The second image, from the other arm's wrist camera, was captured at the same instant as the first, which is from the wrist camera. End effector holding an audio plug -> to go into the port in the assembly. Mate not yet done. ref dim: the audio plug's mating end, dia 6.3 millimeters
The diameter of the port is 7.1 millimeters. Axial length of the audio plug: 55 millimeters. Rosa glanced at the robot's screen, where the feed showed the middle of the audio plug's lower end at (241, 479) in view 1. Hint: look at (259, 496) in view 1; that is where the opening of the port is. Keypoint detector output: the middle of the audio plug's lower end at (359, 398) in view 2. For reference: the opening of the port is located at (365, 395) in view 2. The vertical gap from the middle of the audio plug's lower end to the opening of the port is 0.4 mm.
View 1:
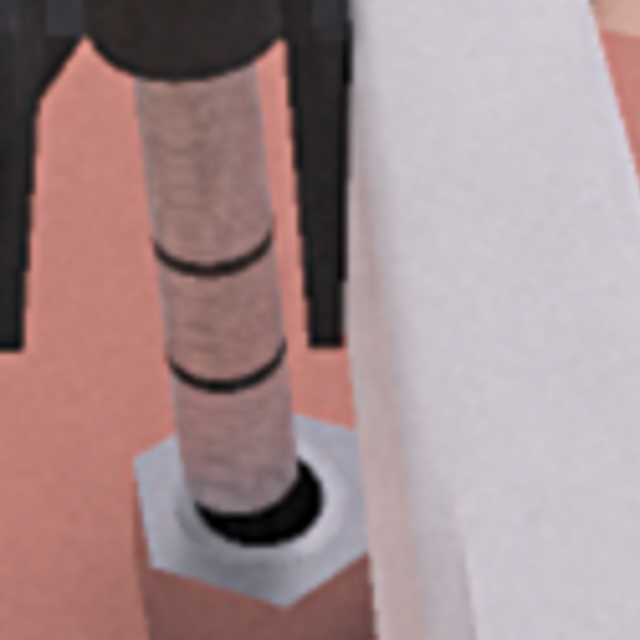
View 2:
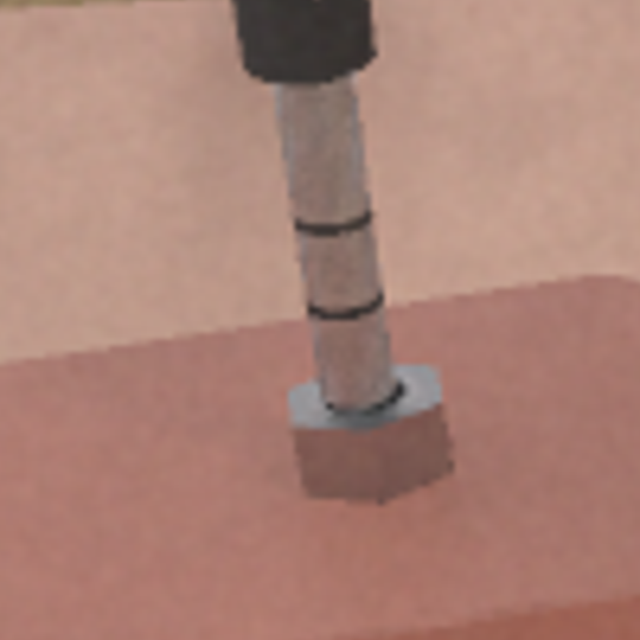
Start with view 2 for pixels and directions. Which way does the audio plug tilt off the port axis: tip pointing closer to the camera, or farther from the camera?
Farther

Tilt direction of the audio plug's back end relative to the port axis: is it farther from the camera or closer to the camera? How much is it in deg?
5° closer

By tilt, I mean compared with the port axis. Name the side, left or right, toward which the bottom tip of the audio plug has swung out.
left

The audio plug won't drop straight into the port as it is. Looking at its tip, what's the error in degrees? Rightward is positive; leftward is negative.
-2°

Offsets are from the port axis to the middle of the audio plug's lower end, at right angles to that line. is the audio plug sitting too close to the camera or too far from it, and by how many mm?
too close to the camera, 1.2 mm

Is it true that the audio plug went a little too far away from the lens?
No
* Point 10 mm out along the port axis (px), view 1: (260, 350)
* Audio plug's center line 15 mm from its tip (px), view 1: (215, 258)
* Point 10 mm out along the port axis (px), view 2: (345, 285)
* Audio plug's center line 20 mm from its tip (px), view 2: (327, 178)
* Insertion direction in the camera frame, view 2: [0.09, 0.86, 0.50]
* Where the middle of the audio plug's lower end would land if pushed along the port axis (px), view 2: (360, 402)
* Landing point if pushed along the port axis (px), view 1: (241, 484)
